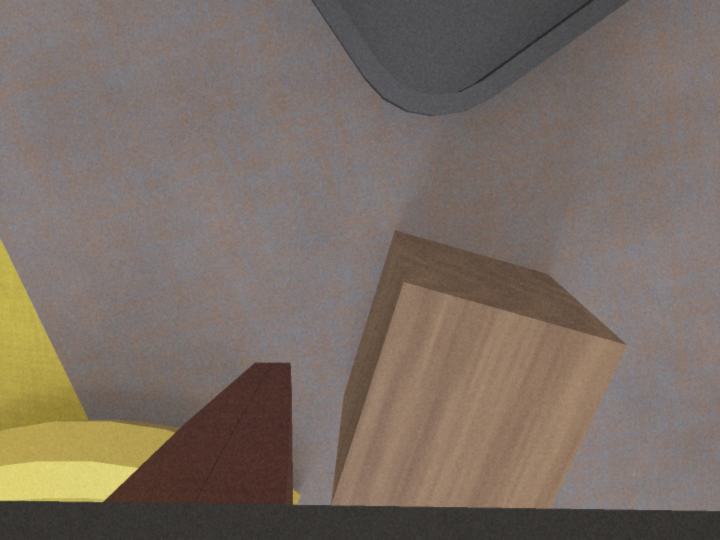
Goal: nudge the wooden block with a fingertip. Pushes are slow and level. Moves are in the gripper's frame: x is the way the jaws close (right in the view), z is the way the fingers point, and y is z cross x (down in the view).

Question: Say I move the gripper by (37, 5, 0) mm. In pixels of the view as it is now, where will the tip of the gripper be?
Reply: (396, 387)

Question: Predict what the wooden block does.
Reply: It slides along with almost no turn.

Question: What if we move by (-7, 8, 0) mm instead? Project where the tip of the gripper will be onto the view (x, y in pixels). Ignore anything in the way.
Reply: (252, 395)

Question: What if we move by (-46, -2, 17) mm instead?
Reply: (146, 340)
